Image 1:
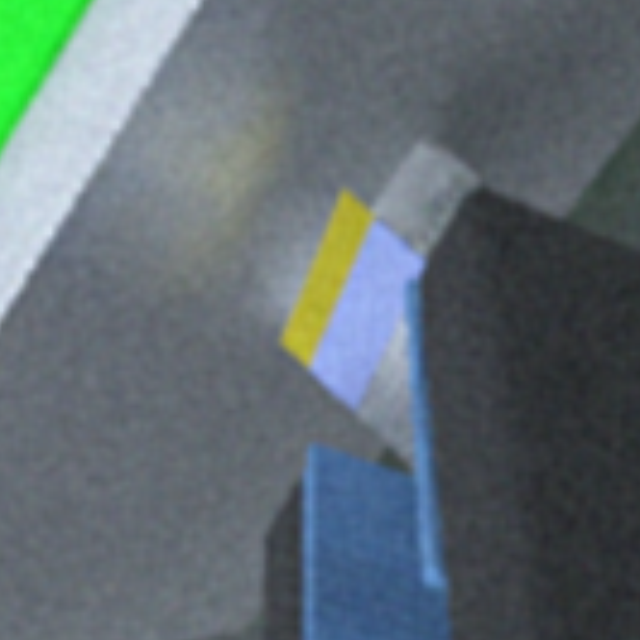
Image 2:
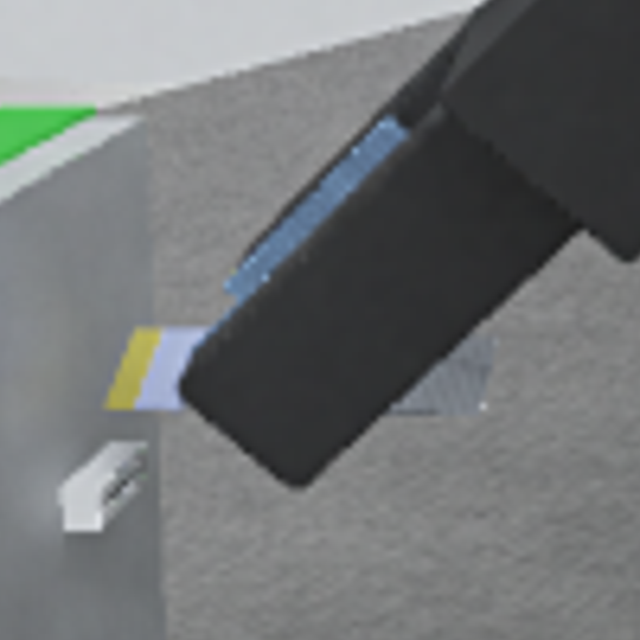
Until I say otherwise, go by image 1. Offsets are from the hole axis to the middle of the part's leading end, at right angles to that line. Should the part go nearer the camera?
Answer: No

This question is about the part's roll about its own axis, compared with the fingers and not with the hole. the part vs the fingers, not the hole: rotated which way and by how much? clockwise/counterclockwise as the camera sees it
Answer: counterclockwise, 6°

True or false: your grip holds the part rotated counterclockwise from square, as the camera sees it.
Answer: True

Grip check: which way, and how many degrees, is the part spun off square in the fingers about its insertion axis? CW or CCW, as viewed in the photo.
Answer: CCW 6°

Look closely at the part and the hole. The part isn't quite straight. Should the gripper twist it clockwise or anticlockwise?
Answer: clockwise

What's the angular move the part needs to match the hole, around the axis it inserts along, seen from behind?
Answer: 22 degrees clockwise
